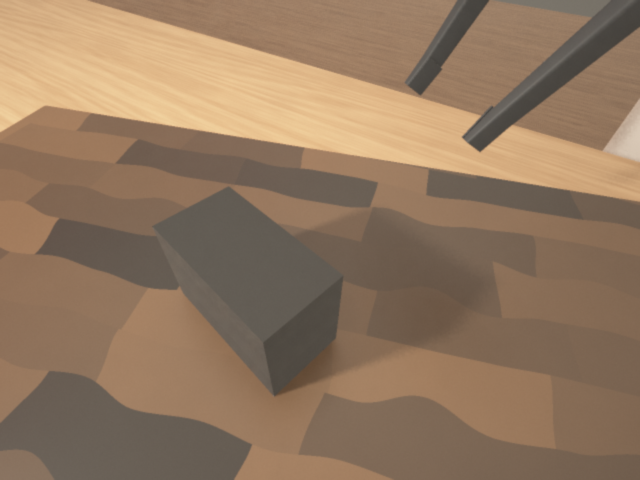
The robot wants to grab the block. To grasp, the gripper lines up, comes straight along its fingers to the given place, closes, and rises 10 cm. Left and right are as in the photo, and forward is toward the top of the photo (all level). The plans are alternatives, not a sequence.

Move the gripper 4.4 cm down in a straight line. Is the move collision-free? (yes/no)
yes

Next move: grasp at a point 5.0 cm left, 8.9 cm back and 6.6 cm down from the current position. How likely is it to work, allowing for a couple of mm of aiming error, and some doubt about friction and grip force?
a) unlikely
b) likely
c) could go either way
a

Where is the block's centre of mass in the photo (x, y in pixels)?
[250, 285]

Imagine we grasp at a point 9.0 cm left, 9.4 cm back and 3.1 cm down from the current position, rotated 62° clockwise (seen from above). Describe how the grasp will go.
It's held firmly, and lifts cleanly.

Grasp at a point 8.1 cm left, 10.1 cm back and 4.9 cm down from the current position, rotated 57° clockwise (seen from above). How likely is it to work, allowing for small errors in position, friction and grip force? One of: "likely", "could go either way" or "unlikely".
likely

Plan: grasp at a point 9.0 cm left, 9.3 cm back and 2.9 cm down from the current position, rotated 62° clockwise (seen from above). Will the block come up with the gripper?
Yes

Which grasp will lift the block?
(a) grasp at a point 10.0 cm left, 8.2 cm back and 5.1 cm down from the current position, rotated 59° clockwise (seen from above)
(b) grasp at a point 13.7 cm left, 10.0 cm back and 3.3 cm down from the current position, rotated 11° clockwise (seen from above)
(a)

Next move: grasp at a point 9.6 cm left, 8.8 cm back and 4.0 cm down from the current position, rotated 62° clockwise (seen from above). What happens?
It's held firmly, and lifts cleanly.

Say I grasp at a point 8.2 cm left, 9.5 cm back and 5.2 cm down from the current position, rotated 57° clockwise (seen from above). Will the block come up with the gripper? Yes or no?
Yes
